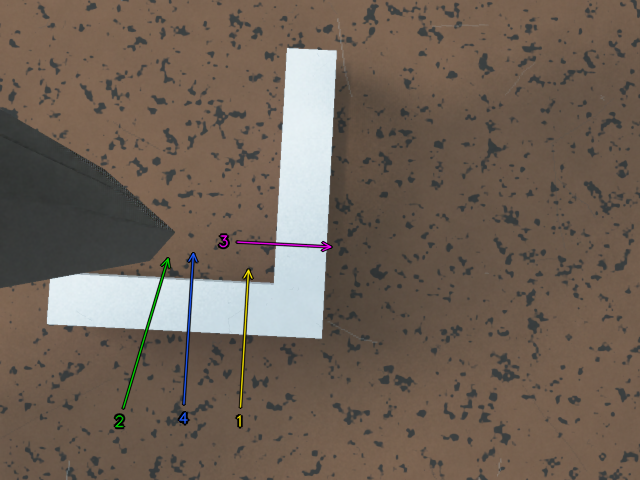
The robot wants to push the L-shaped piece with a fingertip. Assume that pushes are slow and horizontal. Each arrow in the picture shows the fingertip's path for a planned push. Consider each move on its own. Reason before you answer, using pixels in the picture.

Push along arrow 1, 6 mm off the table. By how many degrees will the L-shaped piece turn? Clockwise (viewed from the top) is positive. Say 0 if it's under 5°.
Center of mass: (245, 241)
Path: (240, 407) to (248, 270)
Looking along the push, its line passes 1 mm right of the center of mass.
That leaves almost no lever to turn it.
Answer: 0

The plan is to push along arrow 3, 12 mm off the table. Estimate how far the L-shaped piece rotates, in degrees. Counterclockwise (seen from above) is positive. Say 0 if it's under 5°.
Center of mass: (245, 241)
Path: (237, 242) to (330, 246)
The line of the push goes through the center of mass.
That leaves almost no lever to turn it.
Answer: 0
